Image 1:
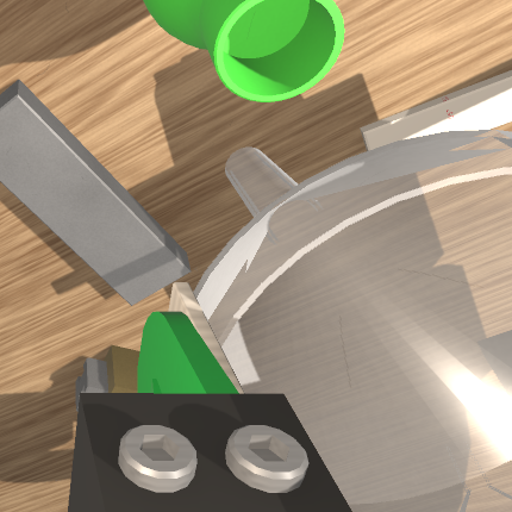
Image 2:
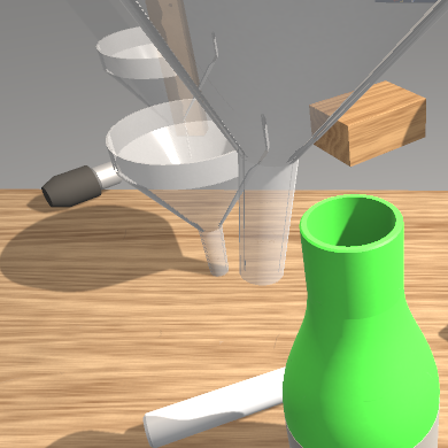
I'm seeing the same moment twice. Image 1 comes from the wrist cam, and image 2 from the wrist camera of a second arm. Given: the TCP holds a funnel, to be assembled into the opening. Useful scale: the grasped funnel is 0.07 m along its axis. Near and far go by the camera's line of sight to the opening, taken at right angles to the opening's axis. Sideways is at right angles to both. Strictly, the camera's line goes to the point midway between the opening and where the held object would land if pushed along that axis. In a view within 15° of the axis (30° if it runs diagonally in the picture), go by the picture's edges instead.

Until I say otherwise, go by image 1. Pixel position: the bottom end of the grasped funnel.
(245, 165)
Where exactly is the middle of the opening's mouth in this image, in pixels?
(278, 47)
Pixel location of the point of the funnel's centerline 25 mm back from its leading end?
(294, 223)
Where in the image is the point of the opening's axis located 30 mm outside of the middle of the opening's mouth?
(326, 126)
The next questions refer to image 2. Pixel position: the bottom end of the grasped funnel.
(261, 272)
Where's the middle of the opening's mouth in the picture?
(351, 220)
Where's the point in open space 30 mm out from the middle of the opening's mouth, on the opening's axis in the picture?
(343, 85)
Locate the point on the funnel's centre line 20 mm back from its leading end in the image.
(267, 177)
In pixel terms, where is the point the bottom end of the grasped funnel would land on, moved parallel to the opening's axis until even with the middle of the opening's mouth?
(262, 276)
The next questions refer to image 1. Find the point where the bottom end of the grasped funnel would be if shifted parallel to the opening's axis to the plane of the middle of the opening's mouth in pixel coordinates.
(244, 163)
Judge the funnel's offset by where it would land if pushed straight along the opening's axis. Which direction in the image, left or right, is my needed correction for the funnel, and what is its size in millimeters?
Right, 13.9 mm
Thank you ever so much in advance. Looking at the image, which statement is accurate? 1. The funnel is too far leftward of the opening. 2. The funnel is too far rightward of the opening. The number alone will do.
1
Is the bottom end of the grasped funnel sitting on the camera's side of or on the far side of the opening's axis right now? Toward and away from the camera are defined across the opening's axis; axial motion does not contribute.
Far side
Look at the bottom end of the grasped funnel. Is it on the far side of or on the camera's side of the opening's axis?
Far side
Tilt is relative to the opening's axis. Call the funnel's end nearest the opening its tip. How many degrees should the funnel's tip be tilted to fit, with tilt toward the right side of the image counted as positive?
10°
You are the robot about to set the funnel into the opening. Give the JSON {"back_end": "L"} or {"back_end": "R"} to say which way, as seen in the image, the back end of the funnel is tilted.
{"back_end": "R"}
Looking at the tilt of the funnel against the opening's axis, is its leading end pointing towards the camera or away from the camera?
Away
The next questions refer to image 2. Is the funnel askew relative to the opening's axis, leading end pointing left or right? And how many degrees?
10° left
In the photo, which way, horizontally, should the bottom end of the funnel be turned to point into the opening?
Right
